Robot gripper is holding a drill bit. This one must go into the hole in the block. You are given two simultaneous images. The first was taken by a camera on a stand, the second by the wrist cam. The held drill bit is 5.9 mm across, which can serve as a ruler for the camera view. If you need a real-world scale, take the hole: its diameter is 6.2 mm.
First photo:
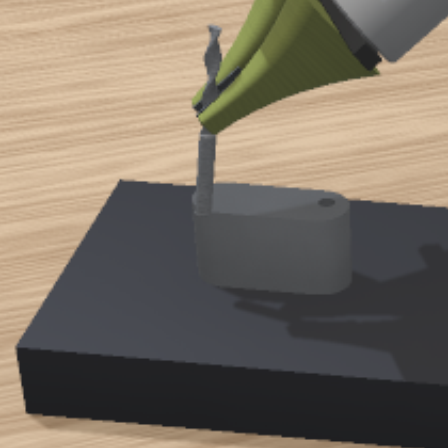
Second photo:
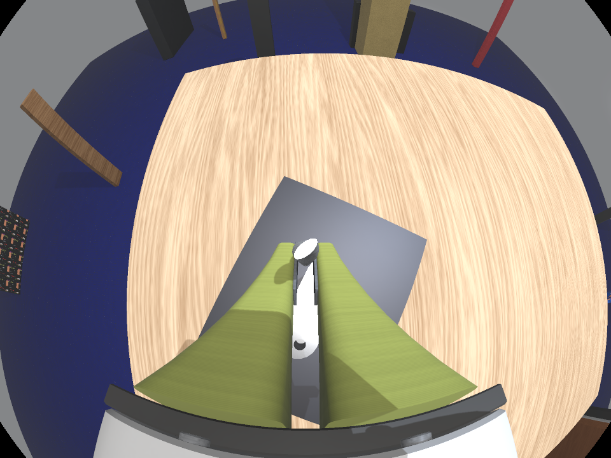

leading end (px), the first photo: (202, 214)
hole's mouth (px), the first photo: (326, 202)
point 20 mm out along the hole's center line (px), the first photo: (324, 154)
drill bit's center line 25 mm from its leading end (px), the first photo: (206, 151)
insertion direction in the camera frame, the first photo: [-0.06, 0.82, 0.57]
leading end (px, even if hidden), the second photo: (305, 260)
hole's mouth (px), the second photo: (299, 344)
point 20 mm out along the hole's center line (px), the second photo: (297, 353)
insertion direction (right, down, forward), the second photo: [0.02, 0.30, 0.95]
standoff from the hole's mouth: 0.0005 m
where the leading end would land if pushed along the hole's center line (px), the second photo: (305, 260)
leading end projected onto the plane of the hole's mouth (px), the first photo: (203, 215)
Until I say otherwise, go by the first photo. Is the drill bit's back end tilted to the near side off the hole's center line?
no
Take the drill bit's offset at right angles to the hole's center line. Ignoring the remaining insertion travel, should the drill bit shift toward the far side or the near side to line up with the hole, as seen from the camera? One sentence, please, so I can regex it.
It should shift toward the far side.
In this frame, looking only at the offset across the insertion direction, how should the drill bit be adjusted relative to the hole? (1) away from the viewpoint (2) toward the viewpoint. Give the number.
1
